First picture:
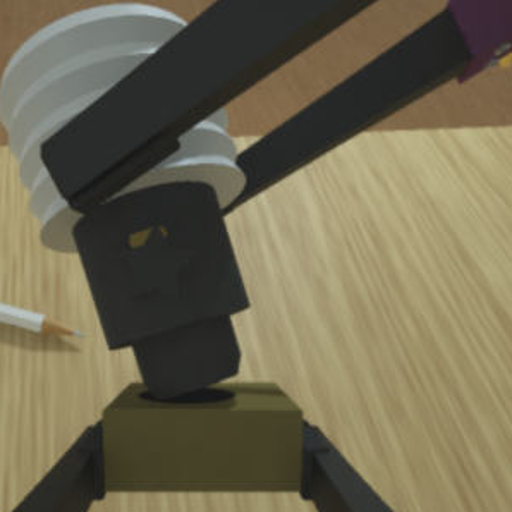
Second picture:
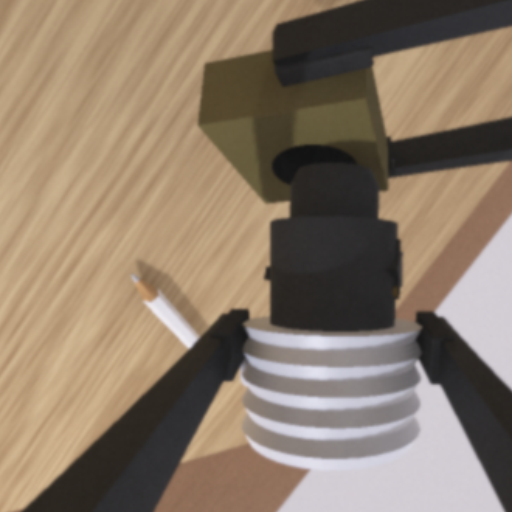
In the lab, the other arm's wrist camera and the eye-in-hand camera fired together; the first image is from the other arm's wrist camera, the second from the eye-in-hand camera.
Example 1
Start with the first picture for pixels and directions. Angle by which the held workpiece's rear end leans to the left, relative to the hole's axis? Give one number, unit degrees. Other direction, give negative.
17.0
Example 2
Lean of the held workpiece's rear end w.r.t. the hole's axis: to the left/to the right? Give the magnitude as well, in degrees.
Left, 17.0°
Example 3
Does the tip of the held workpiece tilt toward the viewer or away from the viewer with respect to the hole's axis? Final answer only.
Toward
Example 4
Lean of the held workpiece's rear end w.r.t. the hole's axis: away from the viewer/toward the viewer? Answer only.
Away
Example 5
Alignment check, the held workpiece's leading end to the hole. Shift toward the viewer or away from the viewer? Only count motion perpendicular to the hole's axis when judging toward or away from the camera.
Away
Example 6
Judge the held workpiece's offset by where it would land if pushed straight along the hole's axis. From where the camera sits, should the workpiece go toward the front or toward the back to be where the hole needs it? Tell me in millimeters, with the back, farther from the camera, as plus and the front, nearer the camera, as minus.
+7.8 mm
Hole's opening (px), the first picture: (187, 394)
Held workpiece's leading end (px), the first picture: (197, 386)
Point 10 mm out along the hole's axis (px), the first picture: (187, 361)
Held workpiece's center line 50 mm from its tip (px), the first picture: (144, 213)
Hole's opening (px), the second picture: (315, 169)
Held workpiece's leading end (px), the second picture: (334, 171)
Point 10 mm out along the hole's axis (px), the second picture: (314, 196)
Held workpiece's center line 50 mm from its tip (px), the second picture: (332, 324)
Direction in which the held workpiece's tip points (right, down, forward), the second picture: [0.02, -1.00, -0.02]
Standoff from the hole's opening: 3.8 mm
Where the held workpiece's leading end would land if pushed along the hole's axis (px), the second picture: (335, 161)
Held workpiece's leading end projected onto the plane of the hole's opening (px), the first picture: (197, 399)
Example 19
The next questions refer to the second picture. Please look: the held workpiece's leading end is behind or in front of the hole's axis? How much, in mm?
In front, 5.2 mm
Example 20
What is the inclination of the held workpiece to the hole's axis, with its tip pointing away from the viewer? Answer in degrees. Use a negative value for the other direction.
-17.8
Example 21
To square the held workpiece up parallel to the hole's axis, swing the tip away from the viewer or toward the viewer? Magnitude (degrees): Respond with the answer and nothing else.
Away, 17.8°
